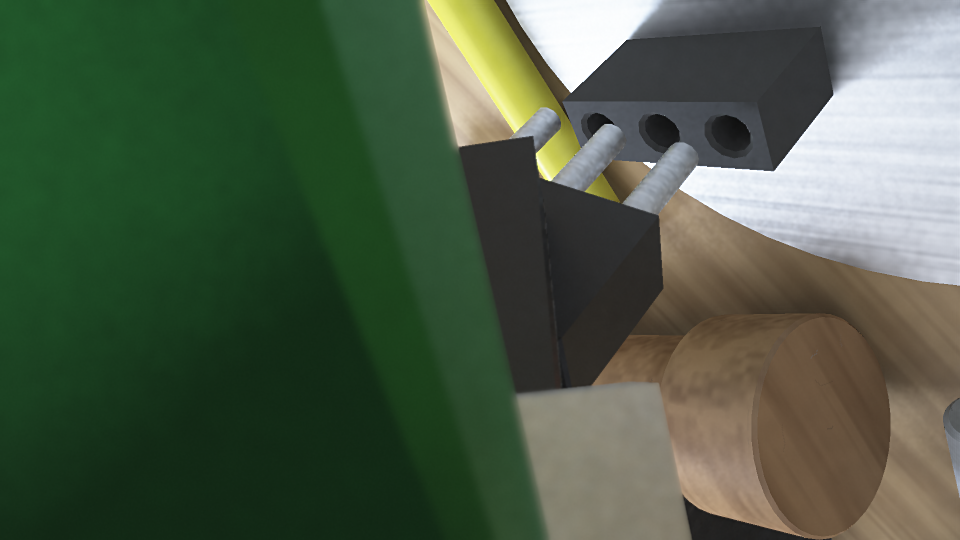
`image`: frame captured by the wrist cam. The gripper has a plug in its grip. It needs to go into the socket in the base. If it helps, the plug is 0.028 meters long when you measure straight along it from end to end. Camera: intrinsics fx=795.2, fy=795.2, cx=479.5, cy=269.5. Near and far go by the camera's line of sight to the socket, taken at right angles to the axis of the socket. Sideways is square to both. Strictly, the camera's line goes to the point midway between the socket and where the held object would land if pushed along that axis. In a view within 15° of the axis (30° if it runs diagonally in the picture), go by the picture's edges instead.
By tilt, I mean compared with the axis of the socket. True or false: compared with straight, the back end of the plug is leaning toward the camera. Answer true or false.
true
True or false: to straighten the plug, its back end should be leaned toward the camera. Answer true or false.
false
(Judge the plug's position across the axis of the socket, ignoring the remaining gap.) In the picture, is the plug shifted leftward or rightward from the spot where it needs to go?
It's shifted leftward.
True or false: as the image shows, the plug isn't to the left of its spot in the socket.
False
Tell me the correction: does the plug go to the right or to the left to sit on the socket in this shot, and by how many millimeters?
To the right, 3.3 millimeters
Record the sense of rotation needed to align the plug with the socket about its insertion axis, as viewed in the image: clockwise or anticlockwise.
anticlockwise
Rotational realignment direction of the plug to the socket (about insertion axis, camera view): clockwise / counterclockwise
counterclockwise
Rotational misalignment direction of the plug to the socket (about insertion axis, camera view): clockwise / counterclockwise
clockwise
